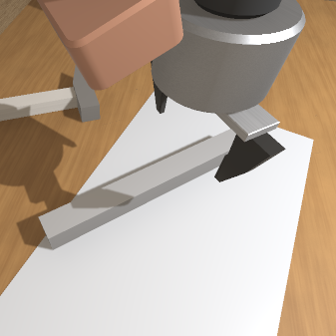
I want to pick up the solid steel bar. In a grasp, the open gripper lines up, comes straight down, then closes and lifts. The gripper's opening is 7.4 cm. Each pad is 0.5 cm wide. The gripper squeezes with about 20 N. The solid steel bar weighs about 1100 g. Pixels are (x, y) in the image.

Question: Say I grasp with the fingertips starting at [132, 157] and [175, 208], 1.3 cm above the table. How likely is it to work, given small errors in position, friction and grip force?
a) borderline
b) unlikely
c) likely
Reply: c
